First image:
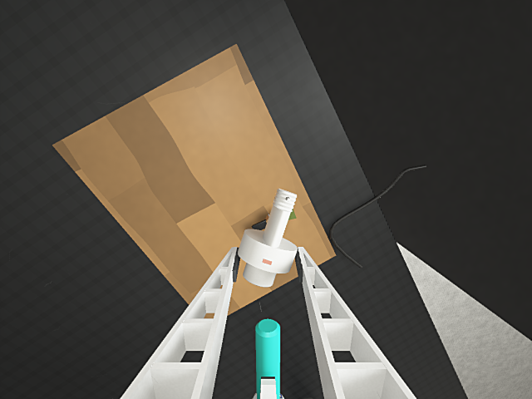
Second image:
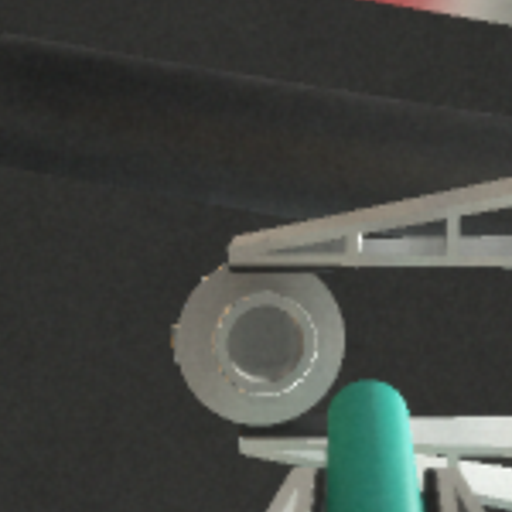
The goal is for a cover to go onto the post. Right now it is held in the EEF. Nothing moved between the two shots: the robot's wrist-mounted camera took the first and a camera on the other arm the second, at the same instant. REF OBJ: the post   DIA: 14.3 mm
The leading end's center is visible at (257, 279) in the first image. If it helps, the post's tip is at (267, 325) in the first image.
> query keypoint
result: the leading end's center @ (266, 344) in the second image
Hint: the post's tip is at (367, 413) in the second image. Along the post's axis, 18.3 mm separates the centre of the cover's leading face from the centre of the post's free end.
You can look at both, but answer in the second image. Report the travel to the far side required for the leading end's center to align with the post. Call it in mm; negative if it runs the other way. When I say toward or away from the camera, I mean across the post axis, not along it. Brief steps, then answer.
The second image: leading end at (266, 344), post at (367, 413)
The first image: leading end at (257, 279), post at (267, 325)
Let g be the gap along the axis, d the offset away from the second image's camera, and s the offset to the right in the second image
s ≈ -19.3 mm
In the second image it looks 14.4 mm out along the axis: 0.44 g - 0.89 d - 0.1 s = 14.4
In the first image it looks 26.2 mm out along the axis: 0.76 g + 0.05 d - 0.64 s = 26.2
Solving: g = 18.5 mm, d = -4.8 mm
Answer: 4.8

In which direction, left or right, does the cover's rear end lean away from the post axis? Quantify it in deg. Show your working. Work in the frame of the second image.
Leading end at (266, 344)
50 mm back along its center line: (251, 331)
If it were straight, that would be at (279, 263)
The difference has a component of 24.9 px left
At about 4.18 px/mm, that's 24.9 / 4.18 = 6.0 mm
Its rear end leans asin(6.0 / 50) = 7° that way, so its leading end points right
Answer: 7° left

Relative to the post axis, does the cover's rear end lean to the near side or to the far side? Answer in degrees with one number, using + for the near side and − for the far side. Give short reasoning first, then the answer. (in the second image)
Leading end at (266, 344)
50 mm back along its center line: (251, 331)
If it were straight, that would be at (279, 263)
The difference has a component of 64.4 px to the far side
At about 3.92 px/mm, that's 64.4 / 3.92 = 16.4 mm
Its rear end leans asin(16.4 / 50) = 19° that way, so its leading end points to the near side
Answer: -19
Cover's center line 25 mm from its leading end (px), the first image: (270, 242)
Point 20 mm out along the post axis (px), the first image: (267, 294)
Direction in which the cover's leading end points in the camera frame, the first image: [-0.31, 0.95, 0.09]
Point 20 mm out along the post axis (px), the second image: (364, 367)
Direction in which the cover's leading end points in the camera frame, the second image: [0.17, -0.07, -0.98]
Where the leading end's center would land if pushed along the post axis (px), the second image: (259, 384)
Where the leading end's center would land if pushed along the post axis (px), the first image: (258, 304)

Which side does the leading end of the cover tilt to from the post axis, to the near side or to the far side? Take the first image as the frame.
Near side

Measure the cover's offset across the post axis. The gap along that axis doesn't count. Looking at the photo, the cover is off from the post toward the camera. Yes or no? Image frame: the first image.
No

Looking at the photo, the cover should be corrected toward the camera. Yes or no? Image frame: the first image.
Yes
